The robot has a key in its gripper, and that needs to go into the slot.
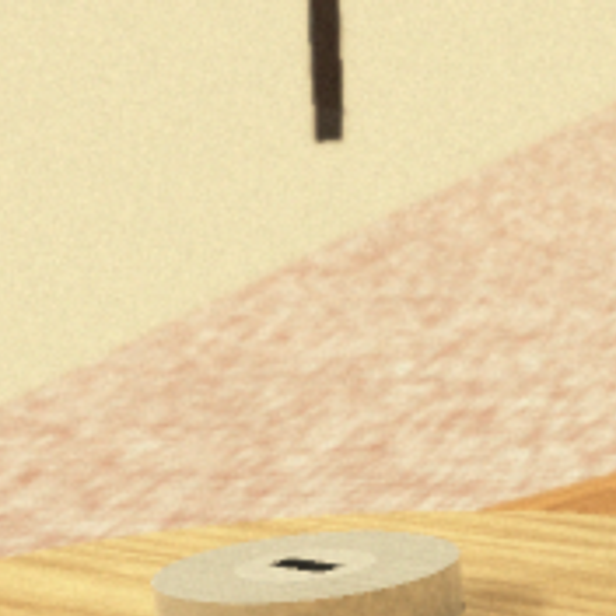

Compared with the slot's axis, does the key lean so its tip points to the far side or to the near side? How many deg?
Far side, 3 degrees

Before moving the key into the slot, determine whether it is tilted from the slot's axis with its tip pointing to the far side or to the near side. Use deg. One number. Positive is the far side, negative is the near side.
3

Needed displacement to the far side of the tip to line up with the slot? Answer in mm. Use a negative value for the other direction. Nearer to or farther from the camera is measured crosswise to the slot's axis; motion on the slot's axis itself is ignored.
0.3

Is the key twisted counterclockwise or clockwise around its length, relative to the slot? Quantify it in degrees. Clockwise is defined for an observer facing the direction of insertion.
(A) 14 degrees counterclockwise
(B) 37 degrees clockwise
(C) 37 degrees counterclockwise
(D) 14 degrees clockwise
B

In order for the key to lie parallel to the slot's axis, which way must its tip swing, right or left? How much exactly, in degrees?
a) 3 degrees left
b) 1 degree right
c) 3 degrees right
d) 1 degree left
c
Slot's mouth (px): (305, 565)
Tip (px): (328, 140)
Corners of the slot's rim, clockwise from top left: (265, 565), (291, 558), (346, 566), (320, 573)
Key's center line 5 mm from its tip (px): (326, 81)
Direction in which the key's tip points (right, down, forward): [0.03, 0.94, 0.33]
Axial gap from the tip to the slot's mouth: 37.2 mm
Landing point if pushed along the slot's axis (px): (369, 560)
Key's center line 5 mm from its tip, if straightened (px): (322, 81)
